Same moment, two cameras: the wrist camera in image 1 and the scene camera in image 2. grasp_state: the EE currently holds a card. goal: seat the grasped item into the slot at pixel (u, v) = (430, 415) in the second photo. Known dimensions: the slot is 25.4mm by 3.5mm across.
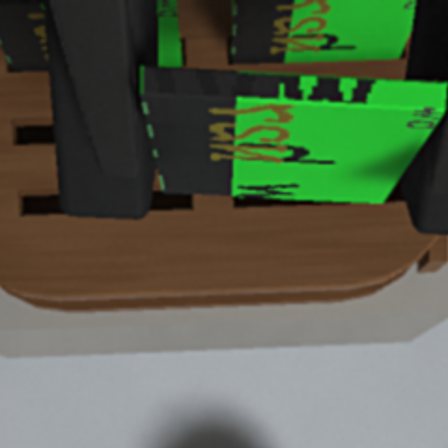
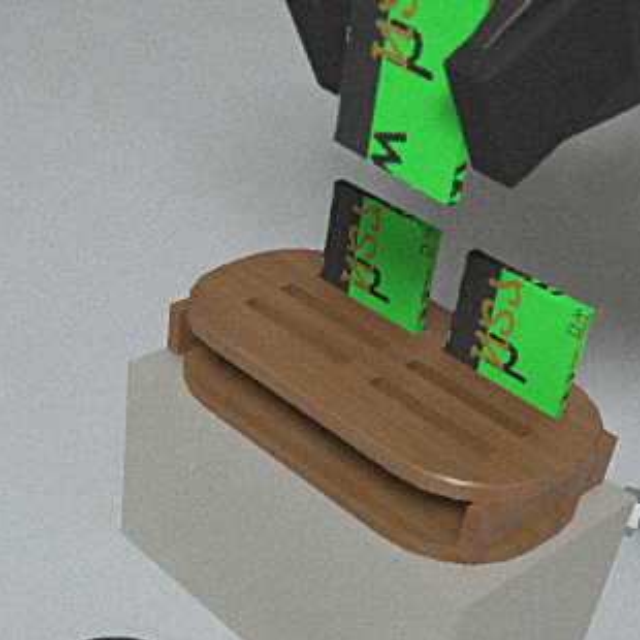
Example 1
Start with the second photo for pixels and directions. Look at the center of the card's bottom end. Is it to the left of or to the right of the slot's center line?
left
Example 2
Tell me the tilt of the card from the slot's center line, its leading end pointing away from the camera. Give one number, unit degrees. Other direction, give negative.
1
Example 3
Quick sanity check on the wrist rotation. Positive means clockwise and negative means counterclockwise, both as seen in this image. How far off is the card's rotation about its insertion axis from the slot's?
5°
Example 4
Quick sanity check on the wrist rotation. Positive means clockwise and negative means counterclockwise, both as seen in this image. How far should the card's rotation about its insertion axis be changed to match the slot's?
-5°
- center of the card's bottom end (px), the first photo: [273, 187]
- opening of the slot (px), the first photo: [319, 191]
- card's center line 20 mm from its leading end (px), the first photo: [284, 133]
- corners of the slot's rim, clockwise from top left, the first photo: [232, 181], [406, 175], [406, 201], [233, 208]
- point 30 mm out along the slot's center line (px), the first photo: [344, 125]
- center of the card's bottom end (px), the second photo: [393, 171]
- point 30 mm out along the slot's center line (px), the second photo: [468, 248]
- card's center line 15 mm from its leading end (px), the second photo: [410, 66]
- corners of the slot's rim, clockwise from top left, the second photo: [366, 382], [380, 375], [498, 450], [483, 458]
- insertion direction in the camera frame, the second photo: [-0.07, 0.78, 0.62]
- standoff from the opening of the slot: 40.6 mm
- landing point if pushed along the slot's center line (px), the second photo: [351, 406]
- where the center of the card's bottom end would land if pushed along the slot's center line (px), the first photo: [258, 260]
